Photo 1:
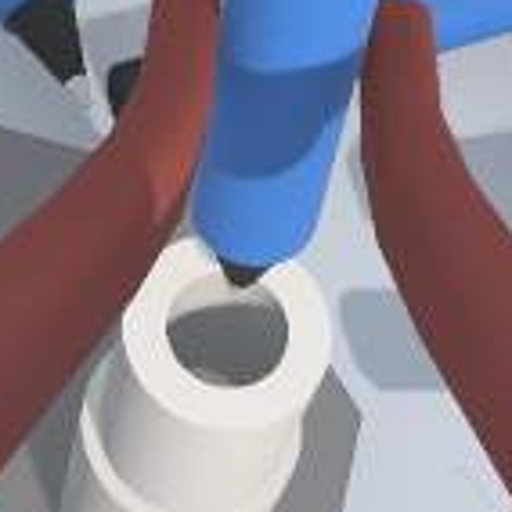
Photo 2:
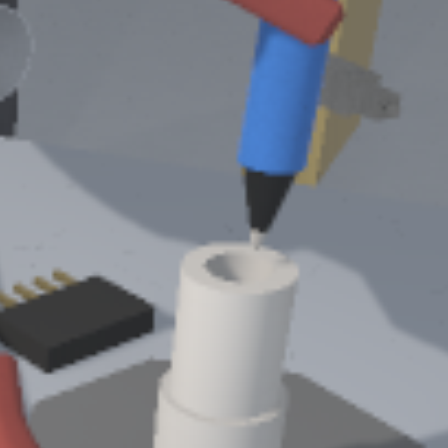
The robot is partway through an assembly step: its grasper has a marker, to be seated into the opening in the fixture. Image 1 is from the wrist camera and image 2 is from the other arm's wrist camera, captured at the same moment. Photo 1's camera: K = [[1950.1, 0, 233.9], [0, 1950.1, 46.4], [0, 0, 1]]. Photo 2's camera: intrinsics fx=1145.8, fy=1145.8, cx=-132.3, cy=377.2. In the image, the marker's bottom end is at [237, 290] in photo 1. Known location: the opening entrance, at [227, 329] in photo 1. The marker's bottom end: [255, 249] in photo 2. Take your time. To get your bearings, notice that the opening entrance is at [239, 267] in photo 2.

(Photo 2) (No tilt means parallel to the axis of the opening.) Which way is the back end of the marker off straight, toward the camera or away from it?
Away from the camera, by 4°.
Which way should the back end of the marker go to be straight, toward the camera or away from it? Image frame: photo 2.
Toward the camera, by 4°.
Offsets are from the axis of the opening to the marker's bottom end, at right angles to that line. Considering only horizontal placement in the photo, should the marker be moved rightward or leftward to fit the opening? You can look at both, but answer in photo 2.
It should be moved leftward.
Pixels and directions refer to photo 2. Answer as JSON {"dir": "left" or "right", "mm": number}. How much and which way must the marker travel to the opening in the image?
{"dir": "left", "mm": 2.7}
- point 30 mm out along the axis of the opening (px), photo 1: [273, 207]
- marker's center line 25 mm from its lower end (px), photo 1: [262, 173]
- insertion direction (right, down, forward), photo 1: [-0.15, 0.50, 0.85]
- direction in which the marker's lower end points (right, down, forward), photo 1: [-0.09, 0.55, 0.83]
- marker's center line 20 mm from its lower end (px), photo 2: [273, 152]
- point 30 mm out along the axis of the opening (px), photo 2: [257, 124]
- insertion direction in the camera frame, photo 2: [0.06, 0.84, 0.53]
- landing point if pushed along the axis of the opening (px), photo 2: [253, 268]
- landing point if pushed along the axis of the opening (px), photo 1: [231, 306]
